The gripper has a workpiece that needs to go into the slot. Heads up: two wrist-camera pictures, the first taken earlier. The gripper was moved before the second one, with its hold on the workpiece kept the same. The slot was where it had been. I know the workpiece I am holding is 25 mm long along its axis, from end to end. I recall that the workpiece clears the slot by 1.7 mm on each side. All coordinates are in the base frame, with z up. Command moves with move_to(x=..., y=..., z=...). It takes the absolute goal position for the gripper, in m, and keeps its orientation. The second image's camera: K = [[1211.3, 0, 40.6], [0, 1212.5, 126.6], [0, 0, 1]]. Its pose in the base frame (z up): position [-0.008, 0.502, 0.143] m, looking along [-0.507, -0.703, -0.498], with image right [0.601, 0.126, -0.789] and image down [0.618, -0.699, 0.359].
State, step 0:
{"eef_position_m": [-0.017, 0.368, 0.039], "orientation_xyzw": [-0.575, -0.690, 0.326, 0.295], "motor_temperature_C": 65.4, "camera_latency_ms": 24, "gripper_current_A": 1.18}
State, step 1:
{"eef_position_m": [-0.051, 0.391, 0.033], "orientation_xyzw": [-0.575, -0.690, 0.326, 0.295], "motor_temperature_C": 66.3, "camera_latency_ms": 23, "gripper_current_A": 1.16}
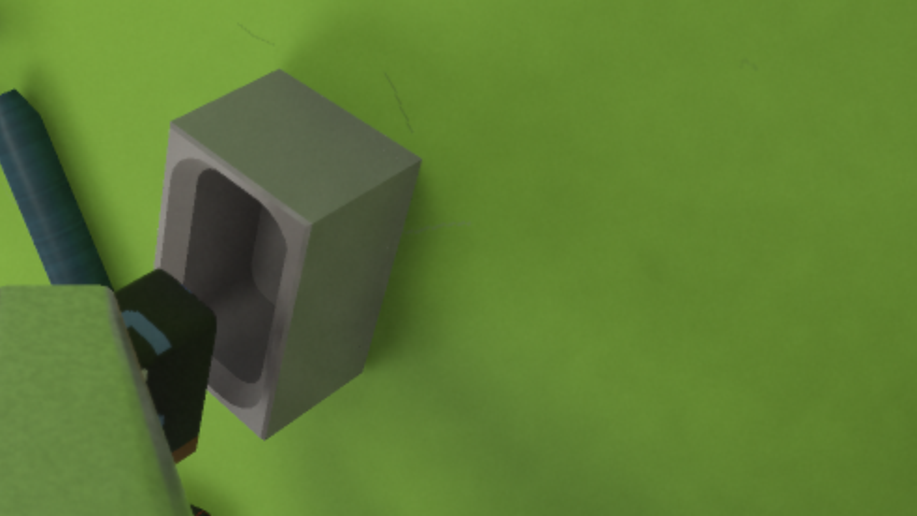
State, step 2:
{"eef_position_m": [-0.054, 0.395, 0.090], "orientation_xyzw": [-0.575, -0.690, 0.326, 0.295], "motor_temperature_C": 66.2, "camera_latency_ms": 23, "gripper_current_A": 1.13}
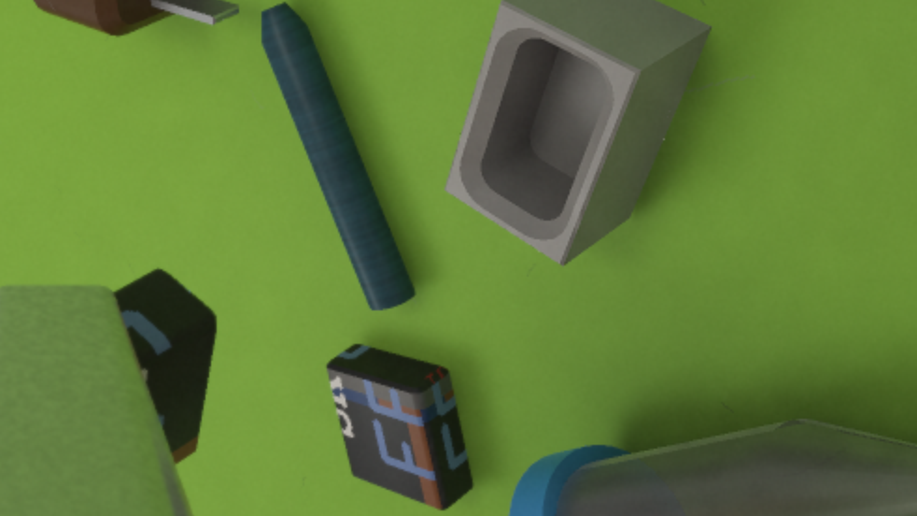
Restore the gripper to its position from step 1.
move_to(x=-0.051, y=0.391, z=0.033)

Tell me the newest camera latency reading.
23 ms

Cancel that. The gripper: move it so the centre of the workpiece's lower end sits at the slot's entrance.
move_to(x=-0.054, y=0.396, z=0.027)
